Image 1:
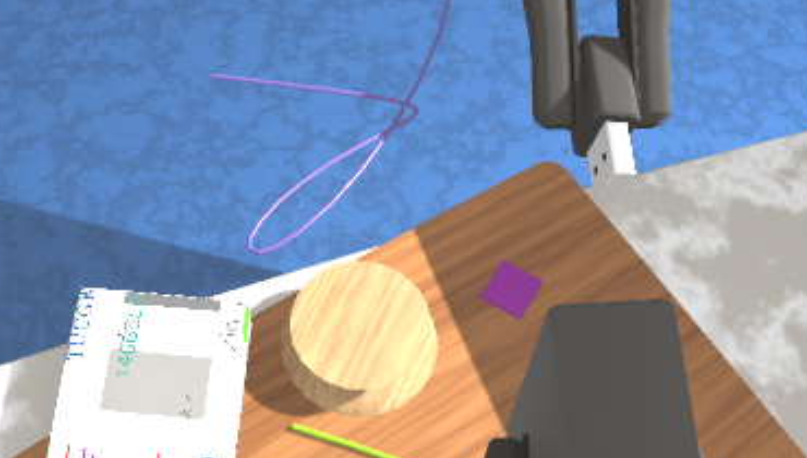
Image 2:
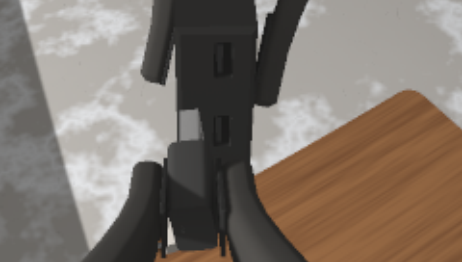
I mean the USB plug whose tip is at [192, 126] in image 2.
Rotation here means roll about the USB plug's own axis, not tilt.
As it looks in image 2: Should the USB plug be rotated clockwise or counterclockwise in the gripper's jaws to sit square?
Clockwise

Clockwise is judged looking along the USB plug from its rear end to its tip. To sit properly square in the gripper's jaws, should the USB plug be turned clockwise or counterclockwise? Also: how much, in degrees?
7.7° clockwise

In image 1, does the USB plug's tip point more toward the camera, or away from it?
Toward

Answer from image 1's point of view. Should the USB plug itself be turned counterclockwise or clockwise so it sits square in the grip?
Counterclockwise
